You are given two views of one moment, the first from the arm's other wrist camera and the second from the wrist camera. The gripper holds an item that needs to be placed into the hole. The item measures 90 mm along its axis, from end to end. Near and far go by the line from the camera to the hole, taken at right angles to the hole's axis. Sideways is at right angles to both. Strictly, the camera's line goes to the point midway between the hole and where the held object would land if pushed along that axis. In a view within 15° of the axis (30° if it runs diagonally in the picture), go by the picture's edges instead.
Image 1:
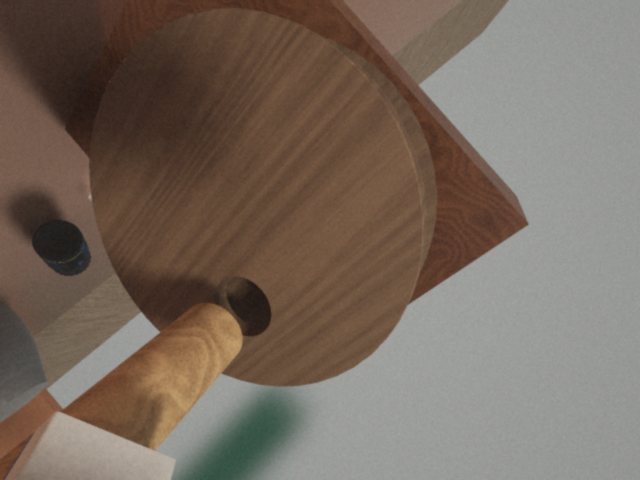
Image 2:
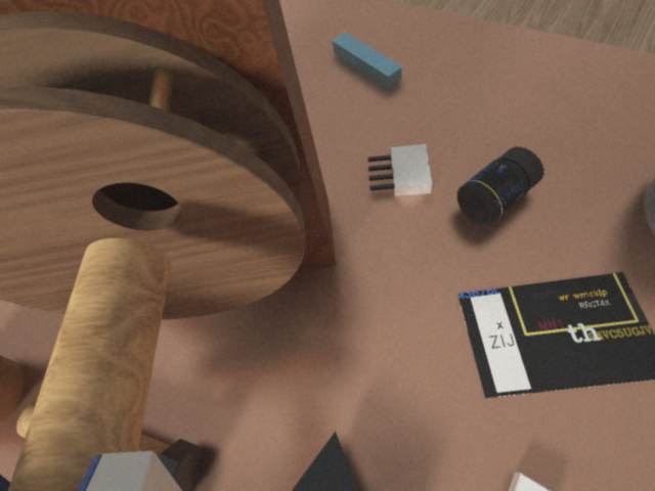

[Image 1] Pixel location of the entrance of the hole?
(242, 307)
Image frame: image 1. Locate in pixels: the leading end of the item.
(213, 332)
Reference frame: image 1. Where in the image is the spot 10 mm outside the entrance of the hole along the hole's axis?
(225, 320)
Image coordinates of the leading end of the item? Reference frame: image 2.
(129, 260)
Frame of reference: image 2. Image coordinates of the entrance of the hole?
(138, 208)
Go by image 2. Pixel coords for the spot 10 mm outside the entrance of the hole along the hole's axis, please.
(133, 238)
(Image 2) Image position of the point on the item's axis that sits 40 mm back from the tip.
(89, 424)
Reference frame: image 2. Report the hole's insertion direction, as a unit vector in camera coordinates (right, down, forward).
[-0.10, -0.86, 0.50]
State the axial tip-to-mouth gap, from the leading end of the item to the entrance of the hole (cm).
1.68 cm
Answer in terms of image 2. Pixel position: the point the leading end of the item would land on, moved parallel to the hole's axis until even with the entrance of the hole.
(138, 208)
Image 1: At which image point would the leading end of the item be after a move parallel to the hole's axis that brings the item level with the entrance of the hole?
(242, 308)
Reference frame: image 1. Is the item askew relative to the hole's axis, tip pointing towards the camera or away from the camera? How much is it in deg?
away, 2 deg
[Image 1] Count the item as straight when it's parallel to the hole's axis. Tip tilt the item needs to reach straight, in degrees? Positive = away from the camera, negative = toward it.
-2°
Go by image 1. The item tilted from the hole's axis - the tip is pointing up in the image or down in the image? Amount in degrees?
up, 3 deg
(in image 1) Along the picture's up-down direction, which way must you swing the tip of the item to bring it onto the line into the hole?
Downward
